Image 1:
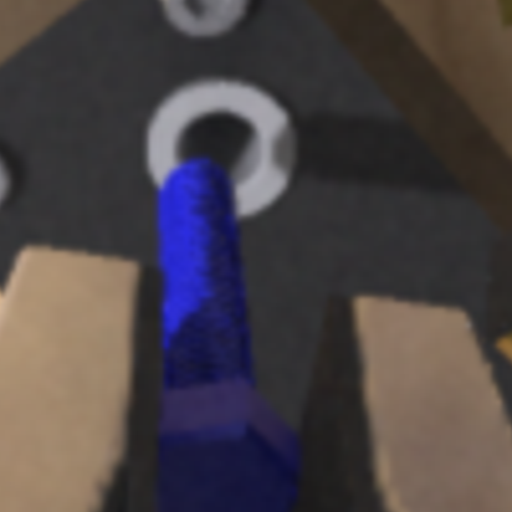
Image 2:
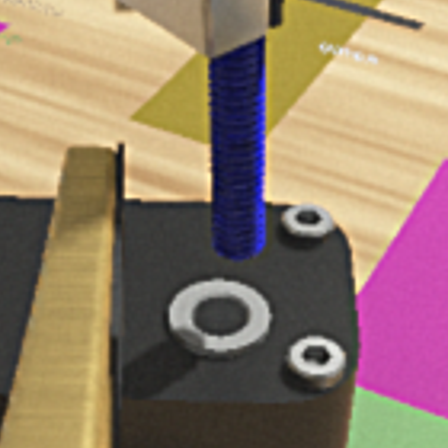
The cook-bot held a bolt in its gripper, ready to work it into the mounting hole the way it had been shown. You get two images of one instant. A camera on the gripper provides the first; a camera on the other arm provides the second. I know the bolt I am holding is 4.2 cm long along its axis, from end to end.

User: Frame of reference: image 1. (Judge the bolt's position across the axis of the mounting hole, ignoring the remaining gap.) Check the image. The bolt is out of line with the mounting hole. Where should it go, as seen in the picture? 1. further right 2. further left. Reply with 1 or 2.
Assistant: 1

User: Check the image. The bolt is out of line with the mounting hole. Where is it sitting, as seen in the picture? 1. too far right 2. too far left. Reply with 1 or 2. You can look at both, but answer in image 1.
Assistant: 2

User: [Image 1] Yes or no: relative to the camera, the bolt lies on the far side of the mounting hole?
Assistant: No

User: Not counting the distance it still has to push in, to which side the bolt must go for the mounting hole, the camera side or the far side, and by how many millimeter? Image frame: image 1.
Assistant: To the far side, 1 mm.

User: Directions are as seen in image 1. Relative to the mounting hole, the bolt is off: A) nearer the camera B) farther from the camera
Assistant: A

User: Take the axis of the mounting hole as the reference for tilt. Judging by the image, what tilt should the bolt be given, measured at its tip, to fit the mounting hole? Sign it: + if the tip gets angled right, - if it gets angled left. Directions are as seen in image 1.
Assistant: 2°

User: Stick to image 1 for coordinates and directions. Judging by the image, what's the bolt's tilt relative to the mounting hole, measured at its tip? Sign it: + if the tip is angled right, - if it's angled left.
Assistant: -2°

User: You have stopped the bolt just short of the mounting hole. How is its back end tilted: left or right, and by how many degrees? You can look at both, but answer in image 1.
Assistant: Right, 2°
